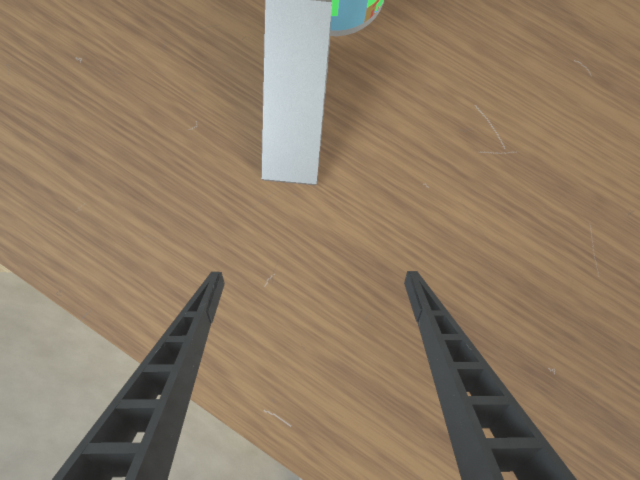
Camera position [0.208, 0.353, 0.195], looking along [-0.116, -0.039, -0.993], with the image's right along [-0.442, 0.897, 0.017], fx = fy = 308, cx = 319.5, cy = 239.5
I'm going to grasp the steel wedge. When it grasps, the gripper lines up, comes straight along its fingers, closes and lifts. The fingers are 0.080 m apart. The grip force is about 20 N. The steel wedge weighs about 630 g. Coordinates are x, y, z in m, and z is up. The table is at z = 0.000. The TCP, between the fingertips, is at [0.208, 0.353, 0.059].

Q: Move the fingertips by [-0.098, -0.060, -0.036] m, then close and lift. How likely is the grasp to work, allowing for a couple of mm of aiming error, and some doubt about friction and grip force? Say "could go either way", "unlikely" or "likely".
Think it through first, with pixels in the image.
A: Open fingertips: [230, 84] and [363, 85]
Their height above the table: 0.022 m
Way in: clear.
The fingers overlap it by 0.010 m from their tips.
Width at the pads: 0.036 m
Once gripped, the pads press on it about 5° from head-on.
Weight: about 630 g
Center of mass: [296, 86]
The pads can hold that.
Answer: likely
